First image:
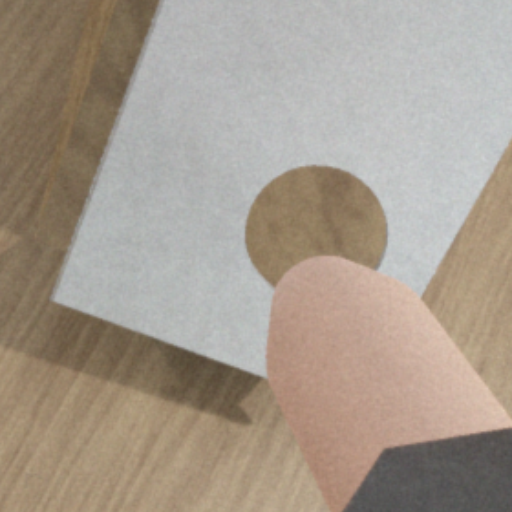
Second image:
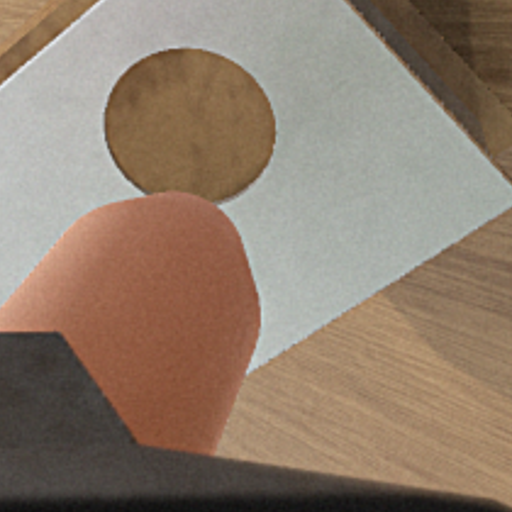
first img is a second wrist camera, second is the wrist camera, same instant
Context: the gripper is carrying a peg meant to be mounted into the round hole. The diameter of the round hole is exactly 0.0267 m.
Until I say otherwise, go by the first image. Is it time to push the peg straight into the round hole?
No. Tilt the peg's rear end 5.7 deg left, pivoting on its tip. Shift the peg 3 mm right and 5 mm to the far side. Then slide it straight in.
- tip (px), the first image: (323,306)
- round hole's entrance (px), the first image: (318,237)
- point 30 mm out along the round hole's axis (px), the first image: (349,314)
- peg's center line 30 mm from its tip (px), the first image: (383,405)
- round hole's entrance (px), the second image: (187,129)
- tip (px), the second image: (180,251)
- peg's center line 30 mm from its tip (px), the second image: (117,357)
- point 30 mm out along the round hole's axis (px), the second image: (159,205)
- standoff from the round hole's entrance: 33 mm
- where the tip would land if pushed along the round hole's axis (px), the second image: (208,160)
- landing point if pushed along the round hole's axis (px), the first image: (291,219)
